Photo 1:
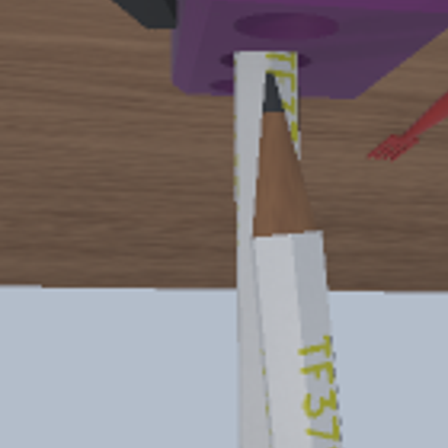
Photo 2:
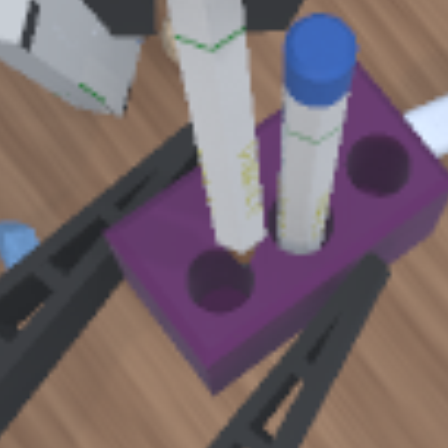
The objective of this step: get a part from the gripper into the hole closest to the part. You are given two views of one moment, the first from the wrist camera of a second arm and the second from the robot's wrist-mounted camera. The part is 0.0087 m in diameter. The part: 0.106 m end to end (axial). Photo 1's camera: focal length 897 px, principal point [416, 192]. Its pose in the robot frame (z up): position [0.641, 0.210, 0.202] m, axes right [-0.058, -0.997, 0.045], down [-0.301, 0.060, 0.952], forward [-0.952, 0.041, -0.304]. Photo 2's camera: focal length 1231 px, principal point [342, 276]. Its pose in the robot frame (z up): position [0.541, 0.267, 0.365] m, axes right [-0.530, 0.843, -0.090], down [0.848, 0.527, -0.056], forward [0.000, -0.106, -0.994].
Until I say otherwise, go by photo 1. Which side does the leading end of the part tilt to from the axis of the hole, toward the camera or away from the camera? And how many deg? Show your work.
If it were straight, the part would be seen about 78° from end-on
It's seen about 80° from end-on
Its tail end leans 80 - 78 = 2° away from the camera, so its leading end points toward the camera
Answer: Toward, 2°
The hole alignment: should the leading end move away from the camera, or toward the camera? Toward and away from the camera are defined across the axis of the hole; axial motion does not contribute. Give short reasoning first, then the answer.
Photo 1: leading end at [269, 72], hole at [287, 27]
Photo 2: leading end at [245, 265], hole at [220, 280]
Let g be the gap along the axis, d the offset away from photo 1's camera, and s the offset to the right in photo 1
s ≈ -2.0 mm
In photo 1 it looks 5.1 mm out along the axis: 0.97 g + 0.25 d = 5.1
In photo 2 it looks 4.6 mm across the axis (right is positive): 0.79 d - 0.61 s = 4.6
Solving: g = 4.2 mm, d = 4.3 mm
Answer: Toward
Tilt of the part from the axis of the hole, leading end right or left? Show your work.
Leading end at [269, 72]
30 mm back along its center line: [295, 336]
If it were straight, that would be at [273, 338]
The difference has a component of 21.9 px right
At about 9.01 px/mm, that's 21.9 / 9.01 = 2.4 mm
Its tail end leans asin(2.4 / 30) = 5° that way, so its leading end points left
Answer: Left
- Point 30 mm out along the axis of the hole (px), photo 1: [291, 301]
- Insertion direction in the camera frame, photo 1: [-0.03, -1.00, 0.07]
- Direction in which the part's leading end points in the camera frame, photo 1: [-0.10, -0.99, 0.03]
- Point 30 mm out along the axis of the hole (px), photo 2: [213, 233]
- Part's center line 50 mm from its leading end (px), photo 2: [227, 143]
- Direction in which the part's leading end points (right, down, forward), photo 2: [-0.03, 0.31, 0.95]
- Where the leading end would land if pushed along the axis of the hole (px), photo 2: [245, 271]
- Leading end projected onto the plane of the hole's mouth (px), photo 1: [269, 36]
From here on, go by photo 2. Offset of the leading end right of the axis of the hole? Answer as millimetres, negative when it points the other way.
+4.4
